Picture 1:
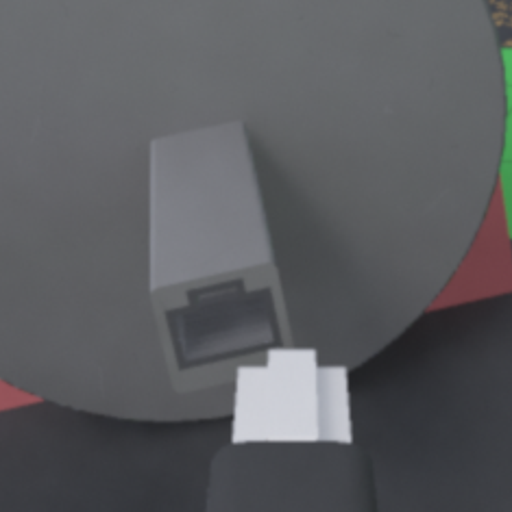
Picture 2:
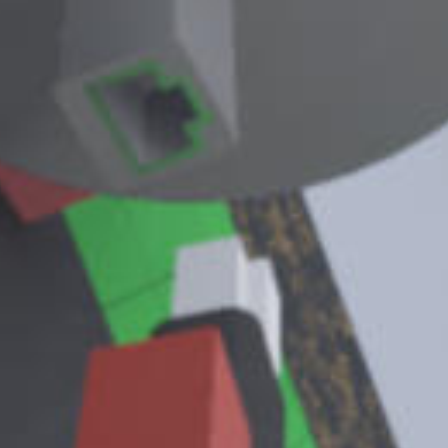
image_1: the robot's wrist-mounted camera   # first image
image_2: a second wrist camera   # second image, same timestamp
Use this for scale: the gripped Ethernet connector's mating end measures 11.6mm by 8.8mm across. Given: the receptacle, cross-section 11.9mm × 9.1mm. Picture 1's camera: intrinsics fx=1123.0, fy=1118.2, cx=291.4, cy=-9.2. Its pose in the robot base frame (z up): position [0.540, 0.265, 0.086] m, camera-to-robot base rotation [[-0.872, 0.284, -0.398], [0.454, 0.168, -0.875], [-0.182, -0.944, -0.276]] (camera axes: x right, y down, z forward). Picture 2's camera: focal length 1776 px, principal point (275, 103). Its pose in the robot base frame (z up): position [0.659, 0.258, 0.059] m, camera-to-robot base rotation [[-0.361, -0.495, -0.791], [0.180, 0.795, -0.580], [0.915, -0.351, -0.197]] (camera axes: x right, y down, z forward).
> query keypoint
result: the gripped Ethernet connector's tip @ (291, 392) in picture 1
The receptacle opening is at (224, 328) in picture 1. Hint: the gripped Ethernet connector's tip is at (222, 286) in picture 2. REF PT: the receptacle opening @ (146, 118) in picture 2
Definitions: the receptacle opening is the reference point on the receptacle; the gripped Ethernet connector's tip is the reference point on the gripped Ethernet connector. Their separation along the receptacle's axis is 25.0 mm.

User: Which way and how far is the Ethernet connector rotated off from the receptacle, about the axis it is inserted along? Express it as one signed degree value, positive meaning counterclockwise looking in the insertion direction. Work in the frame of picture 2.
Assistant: -10°

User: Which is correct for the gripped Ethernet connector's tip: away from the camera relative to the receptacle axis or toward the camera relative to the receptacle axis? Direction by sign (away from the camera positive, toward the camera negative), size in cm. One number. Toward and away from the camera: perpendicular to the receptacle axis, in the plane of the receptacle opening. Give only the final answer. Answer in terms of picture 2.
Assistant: 0.40

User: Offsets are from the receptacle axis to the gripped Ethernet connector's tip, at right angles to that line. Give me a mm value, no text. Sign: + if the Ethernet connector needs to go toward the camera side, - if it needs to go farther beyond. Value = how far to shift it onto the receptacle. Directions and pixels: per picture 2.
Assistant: 4.0
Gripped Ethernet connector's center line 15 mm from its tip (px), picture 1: (291, 486)
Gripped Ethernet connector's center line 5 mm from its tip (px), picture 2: (220, 313)
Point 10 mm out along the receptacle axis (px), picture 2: (144, 170)
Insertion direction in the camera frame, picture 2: [-0.04, -0.57, 0.82]
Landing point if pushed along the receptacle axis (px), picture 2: (218, 145)
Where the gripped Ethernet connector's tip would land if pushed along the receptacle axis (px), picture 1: (269, 278)

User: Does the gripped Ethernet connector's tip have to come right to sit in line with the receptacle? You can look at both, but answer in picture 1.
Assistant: No
